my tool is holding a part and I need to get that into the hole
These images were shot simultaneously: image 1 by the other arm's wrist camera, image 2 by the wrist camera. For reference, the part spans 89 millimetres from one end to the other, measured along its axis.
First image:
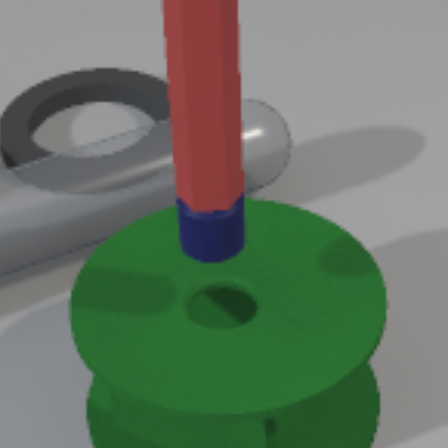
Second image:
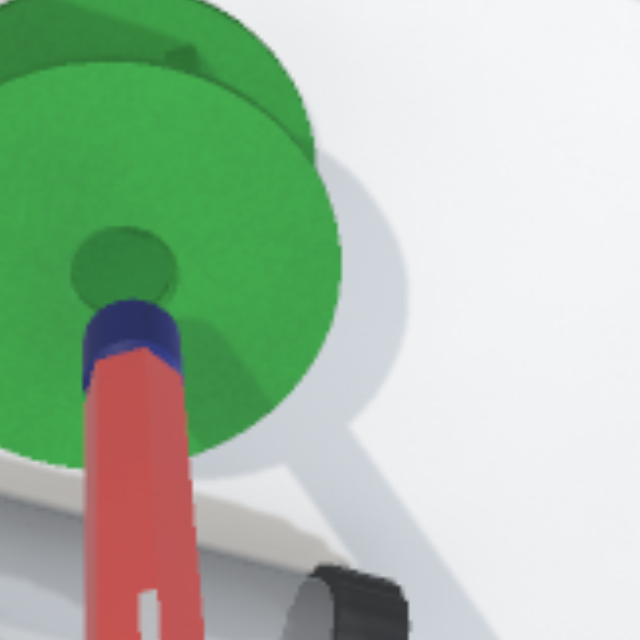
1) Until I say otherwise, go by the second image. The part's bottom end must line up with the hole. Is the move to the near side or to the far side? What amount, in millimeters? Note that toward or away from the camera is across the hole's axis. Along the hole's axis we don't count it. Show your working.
The second image: leading end at [131, 335], hole at [120, 276]
The first image: leading end at [213, 246], hole at [222, 301]
Let g be the gap along the axis, d the offset away from the second image's camera, and s the offset to the right in the second image
s ≈ 0.8 mm
In the second image it looks 5.2 mm out along the axis: 0.48 g + 0.88 d = 5.2
In the first image it looks 7.1 mm out along the axis: 0.74 g + 0.49 d - 0.47 s = 7.1
Solving: g = 9.7 mm, d = 0.6 mm
So: near side, 0.6 mm
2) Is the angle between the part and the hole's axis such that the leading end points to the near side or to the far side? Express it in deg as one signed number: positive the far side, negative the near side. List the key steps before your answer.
If it were straight, the part would be seen about 31° from end-on
It's seen about 31° from end-on
Its tail end leans 31 - 31 = 0°
So: 0
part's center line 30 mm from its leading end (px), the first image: [202, 47]
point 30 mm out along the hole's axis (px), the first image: [213, 117]
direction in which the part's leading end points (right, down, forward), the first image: [0.01, 0.70, 0.72]
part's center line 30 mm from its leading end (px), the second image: [139, 545]
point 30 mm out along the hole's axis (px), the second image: [126, 462]
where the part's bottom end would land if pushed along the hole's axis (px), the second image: [129, 281]
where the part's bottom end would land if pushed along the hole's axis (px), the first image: [216, 303]
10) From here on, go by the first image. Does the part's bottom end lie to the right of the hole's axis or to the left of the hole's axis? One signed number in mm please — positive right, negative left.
-0.9
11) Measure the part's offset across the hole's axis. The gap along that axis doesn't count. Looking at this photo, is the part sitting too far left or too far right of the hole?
It's sitting too far left.
